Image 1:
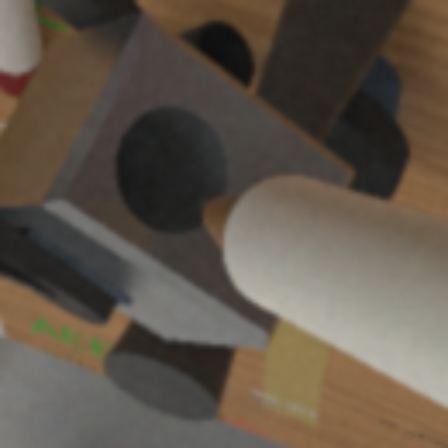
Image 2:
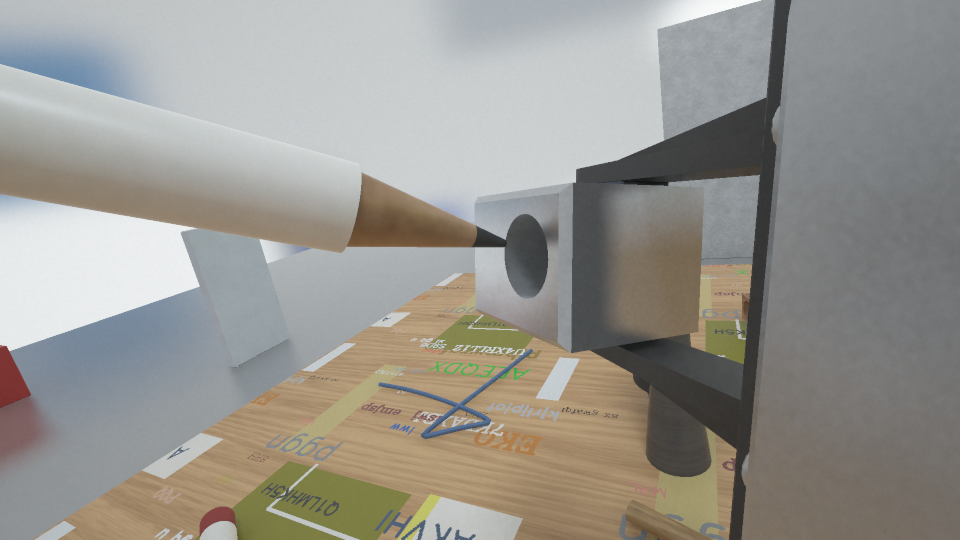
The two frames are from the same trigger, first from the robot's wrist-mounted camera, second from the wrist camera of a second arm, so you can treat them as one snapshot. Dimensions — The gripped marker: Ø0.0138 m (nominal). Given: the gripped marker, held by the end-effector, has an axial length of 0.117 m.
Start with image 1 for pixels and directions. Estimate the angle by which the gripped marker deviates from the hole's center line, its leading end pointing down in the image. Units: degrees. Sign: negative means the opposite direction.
-8

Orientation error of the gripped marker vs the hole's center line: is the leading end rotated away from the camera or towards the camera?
Away

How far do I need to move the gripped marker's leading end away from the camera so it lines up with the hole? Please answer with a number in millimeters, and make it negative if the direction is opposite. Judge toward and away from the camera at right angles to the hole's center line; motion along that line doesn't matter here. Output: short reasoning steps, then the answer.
Image 1: leading end at [200, 207], hole at [172, 170]
Image 2: leading end at [504, 243], hole at [524, 256]
Let g be the gap along the axis, d the offset away from image 1's camera, and s the offset downward in image 1
s ≈ 4.5 mm
In image 1 it looks 2.7 mm out along the axis: 0.45 g + 0.89 d - 0.02 s = 2.7
In image 2 it looks 3.5 mm out along the axis: 0.86 g + 0.44 d + 0.26 s = 3.5
Solving: g = 1.5 mm, d = 2.4 mm
Final answer: -2.4
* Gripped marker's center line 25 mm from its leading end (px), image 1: [274, 237]
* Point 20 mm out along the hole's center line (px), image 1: [256, 161]
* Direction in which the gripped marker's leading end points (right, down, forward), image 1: [-0.38, -0.27, 0.88]
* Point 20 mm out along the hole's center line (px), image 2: [414, 261]
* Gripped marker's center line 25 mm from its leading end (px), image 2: [371, 213]
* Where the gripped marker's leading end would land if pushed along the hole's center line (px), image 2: [511, 243]
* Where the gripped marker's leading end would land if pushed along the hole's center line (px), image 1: [194, 207]

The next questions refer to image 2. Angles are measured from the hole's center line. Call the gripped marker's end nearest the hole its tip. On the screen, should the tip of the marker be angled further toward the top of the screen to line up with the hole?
Yes

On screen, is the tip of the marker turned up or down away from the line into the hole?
down
